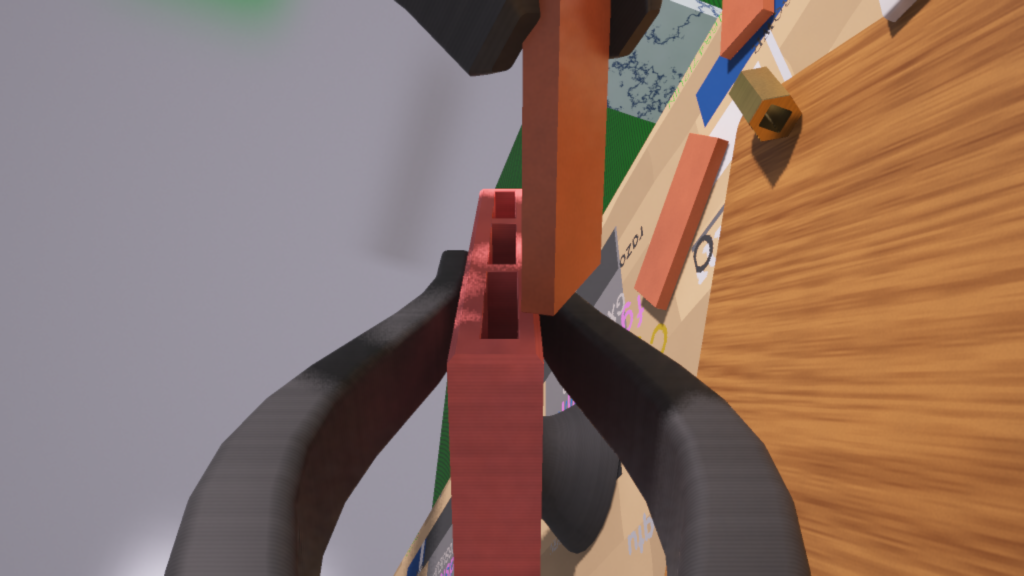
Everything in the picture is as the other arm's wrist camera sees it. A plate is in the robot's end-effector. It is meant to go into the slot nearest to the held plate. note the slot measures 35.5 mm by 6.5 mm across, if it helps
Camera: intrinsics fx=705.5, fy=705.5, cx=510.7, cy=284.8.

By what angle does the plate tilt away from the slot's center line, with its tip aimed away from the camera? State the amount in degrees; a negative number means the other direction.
-3
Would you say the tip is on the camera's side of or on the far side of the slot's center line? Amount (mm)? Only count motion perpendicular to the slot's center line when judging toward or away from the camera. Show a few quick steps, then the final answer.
Tip at (565, 285), slot at (501, 300)
Gap along the axis ≈ 2.8 mm
Pushed straight in, it lands at (564, 299)
Its miss has a component of 1.9 px away from the camera
Scale that way ≈ 1.86 px/mm
Offset = 1.9 / 1.86 = 1.0 mm
Answer: 1.0 mm to the far side
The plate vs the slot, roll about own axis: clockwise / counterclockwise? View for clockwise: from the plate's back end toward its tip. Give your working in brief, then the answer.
Across its tip, its midline runs from (550, 284) to (579, 287)
Matched to the slot, that would run from (549, 285) to (580, 285)
So it's rolled about 20° clockwise
Answer: Clockwise
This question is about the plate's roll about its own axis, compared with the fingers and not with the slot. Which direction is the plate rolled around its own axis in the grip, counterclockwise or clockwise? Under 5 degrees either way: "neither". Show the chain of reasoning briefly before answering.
Across its tip, its midline runs from (550, 284) to (579, 287)
Square in the fingers, that would run from (552, 283) to (578, 288)
So it's rolled about 17° counterclockwise
Answer: Counterclockwise
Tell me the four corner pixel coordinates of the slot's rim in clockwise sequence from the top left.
(487, 271), (517, 271), (518, 338), (480, 338)
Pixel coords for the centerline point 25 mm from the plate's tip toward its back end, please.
(568, 154)
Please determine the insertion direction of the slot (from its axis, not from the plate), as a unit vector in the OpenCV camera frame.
[0.00, 0.94, 0.34]
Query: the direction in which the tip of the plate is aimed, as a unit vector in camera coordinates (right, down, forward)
[0.00, 0.95, 0.30]
